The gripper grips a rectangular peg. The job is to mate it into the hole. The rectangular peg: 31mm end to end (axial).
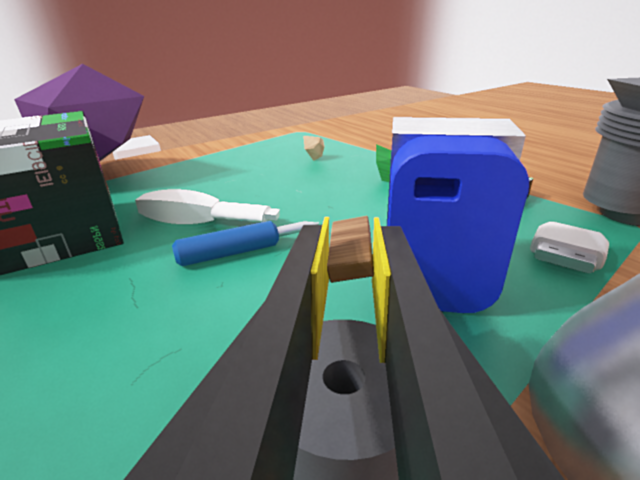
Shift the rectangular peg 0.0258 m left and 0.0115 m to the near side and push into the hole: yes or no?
No. That move goes the wrong way. Tilt the rectangular peg's back end 6° left and 6° to the far side, pivoting on its tip. Twist it 12° clockwise, as seen from its back end. Move the rectangular peg 0.0258 m right and 0.0115 m to the near side. Then push it straight in.
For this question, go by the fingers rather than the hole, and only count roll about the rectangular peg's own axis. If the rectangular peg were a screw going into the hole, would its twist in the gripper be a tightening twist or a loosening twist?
It would be a loosening twist of 12 degrees.
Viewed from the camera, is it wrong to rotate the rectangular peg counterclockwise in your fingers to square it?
Yes
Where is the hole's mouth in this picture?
(436, 189)
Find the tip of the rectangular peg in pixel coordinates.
(351, 225)
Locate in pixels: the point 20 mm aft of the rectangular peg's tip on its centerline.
(350, 252)
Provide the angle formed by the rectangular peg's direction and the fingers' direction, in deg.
5°
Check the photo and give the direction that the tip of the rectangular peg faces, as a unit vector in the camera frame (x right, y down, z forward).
[0.08, -0.41, 0.91]
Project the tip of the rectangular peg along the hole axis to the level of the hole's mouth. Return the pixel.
(352, 220)
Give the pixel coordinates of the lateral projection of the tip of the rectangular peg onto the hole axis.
(437, 193)
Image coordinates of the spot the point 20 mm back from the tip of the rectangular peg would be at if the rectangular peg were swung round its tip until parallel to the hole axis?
(343, 259)
